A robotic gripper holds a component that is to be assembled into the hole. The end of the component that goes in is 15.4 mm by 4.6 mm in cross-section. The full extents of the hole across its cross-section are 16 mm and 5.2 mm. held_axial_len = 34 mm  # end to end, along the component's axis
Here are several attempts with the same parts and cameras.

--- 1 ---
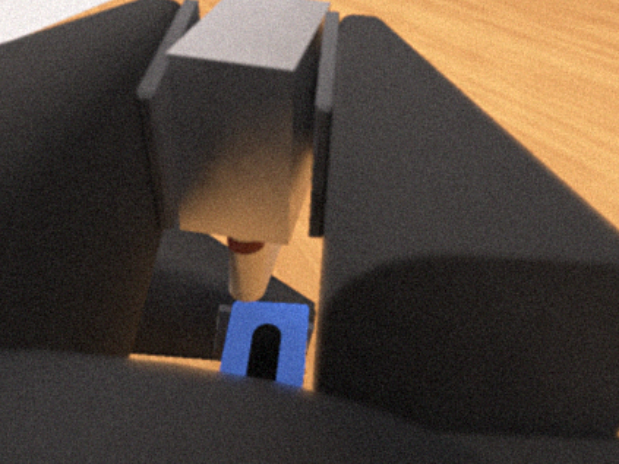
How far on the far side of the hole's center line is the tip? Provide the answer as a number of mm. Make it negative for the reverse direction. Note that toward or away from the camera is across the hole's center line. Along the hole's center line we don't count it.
-2.9
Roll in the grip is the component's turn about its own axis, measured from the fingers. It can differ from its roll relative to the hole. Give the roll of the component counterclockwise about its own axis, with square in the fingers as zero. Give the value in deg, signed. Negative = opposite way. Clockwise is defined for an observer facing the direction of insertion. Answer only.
-8.1
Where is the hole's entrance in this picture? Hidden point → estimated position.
x=262, y=364

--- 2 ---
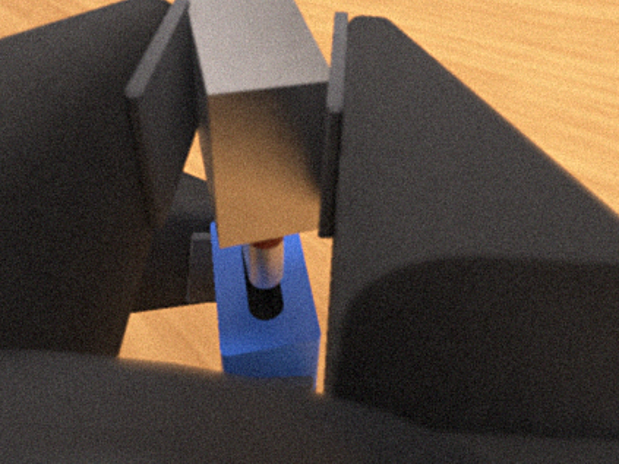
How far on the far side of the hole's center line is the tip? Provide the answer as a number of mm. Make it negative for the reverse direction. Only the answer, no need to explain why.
-2.1
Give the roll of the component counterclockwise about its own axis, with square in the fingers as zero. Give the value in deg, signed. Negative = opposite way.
18.9
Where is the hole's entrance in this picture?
x=261, y=275

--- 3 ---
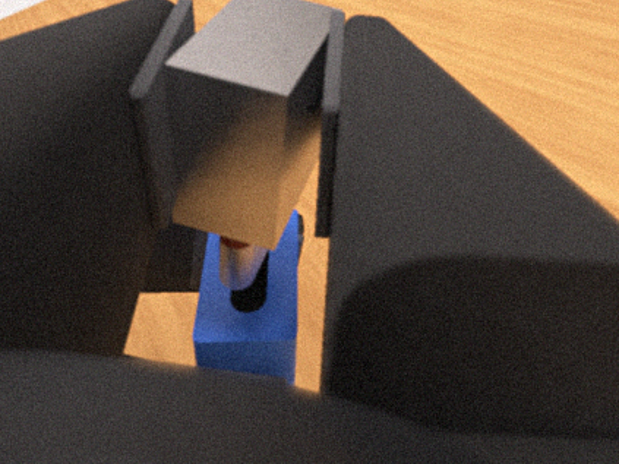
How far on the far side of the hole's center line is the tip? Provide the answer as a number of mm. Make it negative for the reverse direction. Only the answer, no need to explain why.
-2.6
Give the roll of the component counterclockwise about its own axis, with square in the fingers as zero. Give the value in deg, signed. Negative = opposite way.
-13.5
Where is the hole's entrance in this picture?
x=250, y=267

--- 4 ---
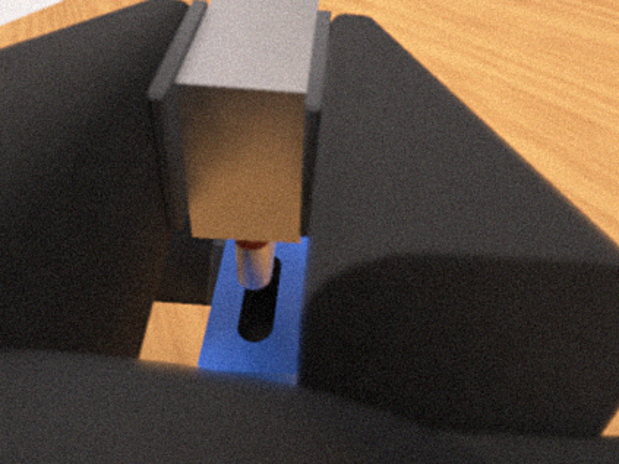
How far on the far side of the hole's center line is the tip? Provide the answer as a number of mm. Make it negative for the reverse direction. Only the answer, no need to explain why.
0.0
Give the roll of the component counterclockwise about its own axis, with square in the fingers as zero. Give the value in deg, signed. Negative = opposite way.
0.0
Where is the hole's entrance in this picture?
x=260, y=294

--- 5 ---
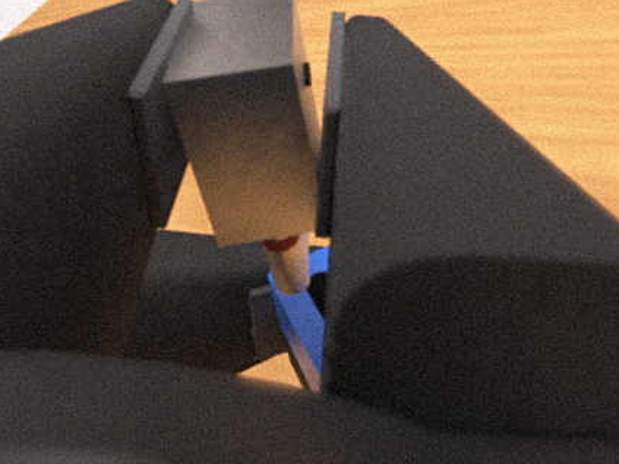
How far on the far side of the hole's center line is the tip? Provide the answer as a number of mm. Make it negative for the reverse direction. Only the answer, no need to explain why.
-2.4
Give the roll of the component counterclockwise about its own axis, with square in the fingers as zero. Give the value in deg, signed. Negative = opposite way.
5.1
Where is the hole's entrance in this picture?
x=334, y=307

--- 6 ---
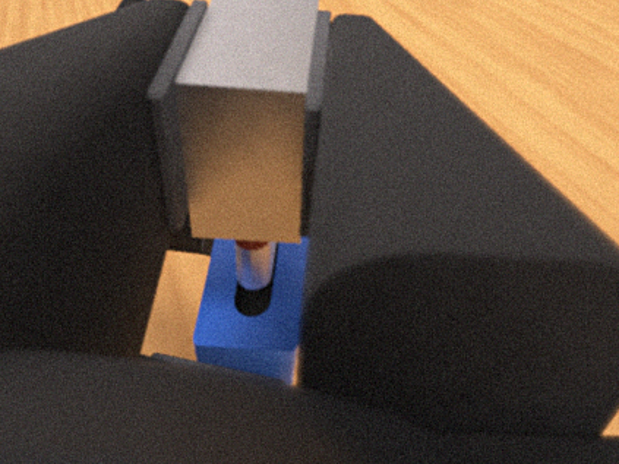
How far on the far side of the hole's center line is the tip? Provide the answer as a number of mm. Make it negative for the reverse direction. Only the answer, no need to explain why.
0.1
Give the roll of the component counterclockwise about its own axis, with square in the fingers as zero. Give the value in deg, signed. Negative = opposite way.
0.0
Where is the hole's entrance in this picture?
x=258, y=264

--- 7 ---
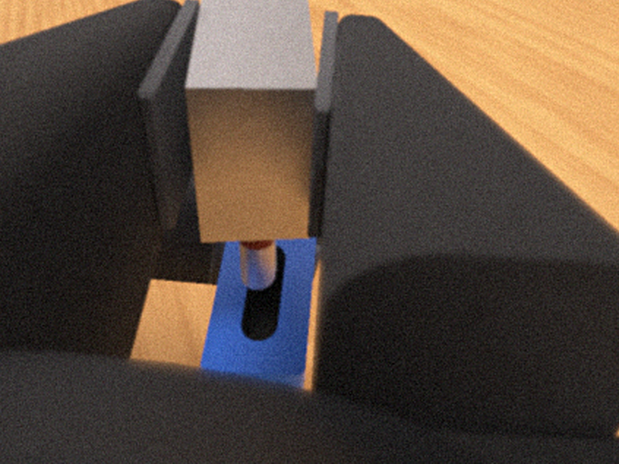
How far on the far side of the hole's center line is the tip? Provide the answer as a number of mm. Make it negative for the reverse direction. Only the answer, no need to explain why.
2.2
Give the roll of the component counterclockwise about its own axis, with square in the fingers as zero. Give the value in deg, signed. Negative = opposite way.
7.3
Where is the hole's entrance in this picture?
x=264, y=289

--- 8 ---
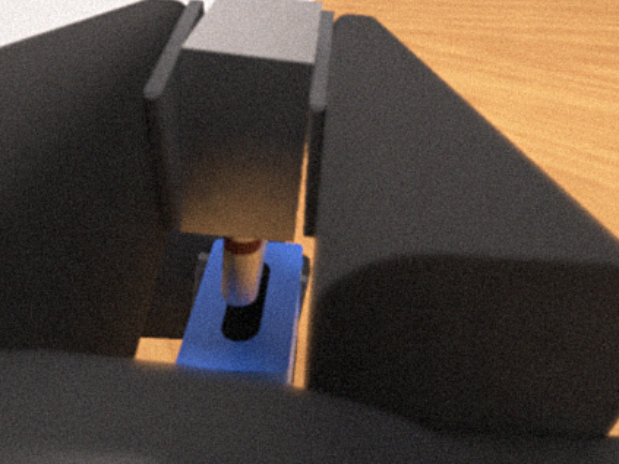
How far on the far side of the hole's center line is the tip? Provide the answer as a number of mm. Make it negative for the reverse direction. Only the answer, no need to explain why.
-1.7
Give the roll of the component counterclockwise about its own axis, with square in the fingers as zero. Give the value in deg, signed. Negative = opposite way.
0.0
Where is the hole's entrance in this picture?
x=247, y=297
